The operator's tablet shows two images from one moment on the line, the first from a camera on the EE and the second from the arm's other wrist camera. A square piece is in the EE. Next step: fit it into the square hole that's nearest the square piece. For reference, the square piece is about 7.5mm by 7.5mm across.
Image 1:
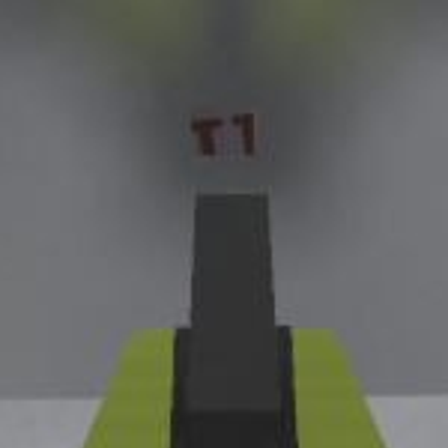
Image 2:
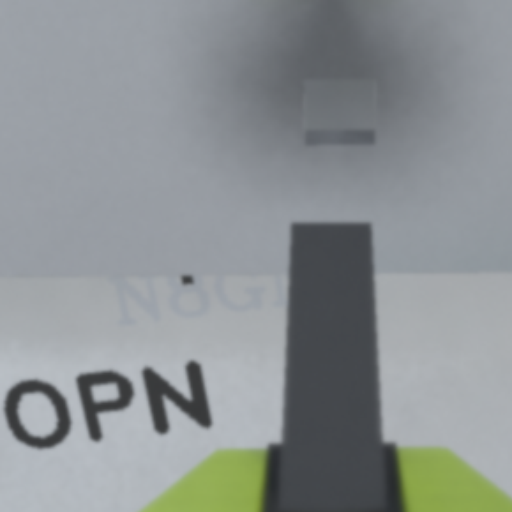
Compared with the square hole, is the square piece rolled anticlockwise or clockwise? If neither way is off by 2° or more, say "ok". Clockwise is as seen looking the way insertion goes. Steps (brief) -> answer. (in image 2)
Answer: Across its tip, its midline runs from (291, 258) to (371, 257)
Matched to the square hole, that would run from (291, 258) to (371, 257)
So it's rolled about 0°
=> ok
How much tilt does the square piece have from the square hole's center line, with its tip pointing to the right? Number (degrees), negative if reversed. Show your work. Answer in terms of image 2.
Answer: Tip at (331, 258)
30 mm back along its center line: (332, 432)
If it were straight, that would be at (332, 432)
The difference has a component of 0.0 px to the left
At about 12.73 px/mm, that's 0.0 / 12.73 = 0.0 mm
Its rear end leans asin(0.0 / 30) = 0° that way
=> 0
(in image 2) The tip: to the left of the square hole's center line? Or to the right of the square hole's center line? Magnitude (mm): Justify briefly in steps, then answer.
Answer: Tip at (331, 258), square hole at (339, 112)
Gap along the axis ≈ 31.8 mm
Pushed straight in, it lands at (330, 126)
Its miss has a component of 9.1 px to the left
Scale that way ≈ 9.05 px/mm
Offset = 9.1 / 9.05 = 1.0 mm
=> Left, 1.0 mm
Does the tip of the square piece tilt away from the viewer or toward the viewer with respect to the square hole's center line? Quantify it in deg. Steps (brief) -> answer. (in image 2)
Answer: If it were straight, the square piece would be seen about 27° from end-on
It's seen about 27° from end-on
Its rear end leans 27 - 27 = 0°
=> 0°
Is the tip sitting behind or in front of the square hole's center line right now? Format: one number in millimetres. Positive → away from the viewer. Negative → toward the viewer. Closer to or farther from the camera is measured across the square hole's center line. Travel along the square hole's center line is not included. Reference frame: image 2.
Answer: +1.6
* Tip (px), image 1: (231, 227)
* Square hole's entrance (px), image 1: (222, 137)
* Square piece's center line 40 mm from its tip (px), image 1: (233, 417)
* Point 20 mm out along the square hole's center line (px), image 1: (222, 199)
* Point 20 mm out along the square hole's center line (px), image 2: (341, 189)
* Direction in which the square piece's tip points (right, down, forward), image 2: [-0.04, -0.47, 0.88]
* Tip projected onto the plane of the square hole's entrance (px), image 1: (231, 124)
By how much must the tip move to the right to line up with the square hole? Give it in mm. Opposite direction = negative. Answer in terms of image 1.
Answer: -1.0
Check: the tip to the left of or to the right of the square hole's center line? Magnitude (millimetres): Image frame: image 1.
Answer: Right, 1.0 mm
